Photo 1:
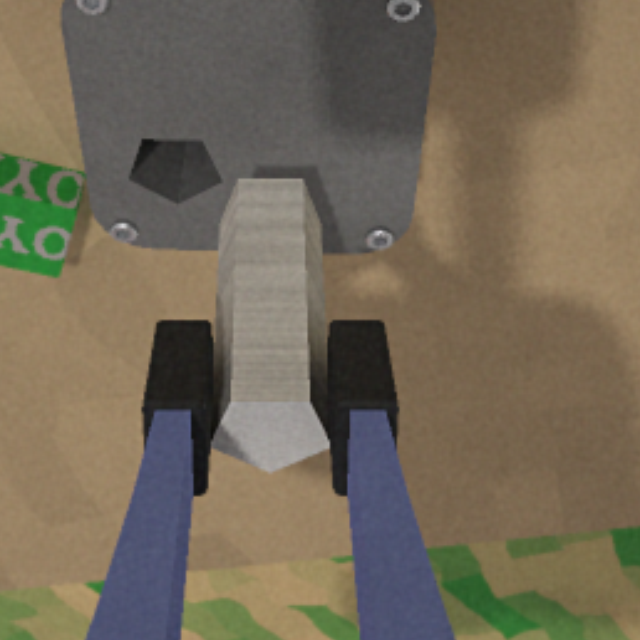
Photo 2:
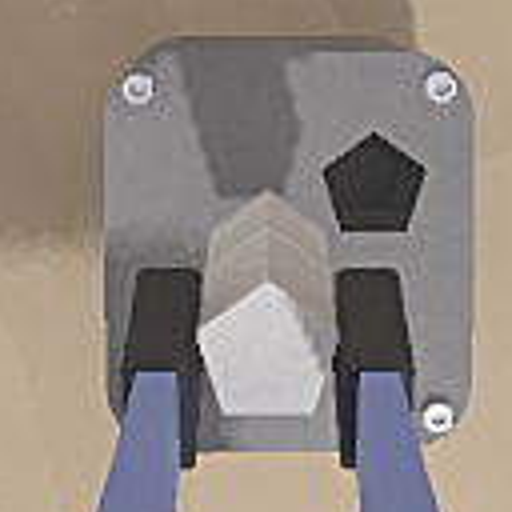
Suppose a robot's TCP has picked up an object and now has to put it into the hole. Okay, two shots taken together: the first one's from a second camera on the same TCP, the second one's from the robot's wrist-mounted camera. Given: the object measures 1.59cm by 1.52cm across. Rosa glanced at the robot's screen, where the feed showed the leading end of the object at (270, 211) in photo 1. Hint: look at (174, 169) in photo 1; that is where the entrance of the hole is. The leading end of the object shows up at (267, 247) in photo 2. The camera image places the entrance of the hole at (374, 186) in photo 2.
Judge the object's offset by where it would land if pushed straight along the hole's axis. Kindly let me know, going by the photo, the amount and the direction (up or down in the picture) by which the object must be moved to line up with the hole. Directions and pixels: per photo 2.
Up, 6.1 mm
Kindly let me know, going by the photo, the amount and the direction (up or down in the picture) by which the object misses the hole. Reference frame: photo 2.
Down, 6.1 mm
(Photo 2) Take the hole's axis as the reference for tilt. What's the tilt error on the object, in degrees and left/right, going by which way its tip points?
2° right
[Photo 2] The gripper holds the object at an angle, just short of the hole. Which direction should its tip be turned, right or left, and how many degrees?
Left, 2 degrees
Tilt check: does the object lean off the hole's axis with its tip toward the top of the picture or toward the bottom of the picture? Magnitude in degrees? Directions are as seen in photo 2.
4 degrees up
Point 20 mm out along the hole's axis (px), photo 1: (161, 259)
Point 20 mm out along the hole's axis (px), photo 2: (391, 211)
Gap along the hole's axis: 1.46 cm
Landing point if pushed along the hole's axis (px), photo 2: (264, 226)
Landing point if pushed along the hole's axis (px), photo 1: (273, 146)
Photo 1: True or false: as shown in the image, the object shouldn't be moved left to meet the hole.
False
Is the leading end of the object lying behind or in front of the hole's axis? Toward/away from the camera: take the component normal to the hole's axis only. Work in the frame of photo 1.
In front
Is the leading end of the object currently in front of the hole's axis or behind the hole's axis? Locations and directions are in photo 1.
In front
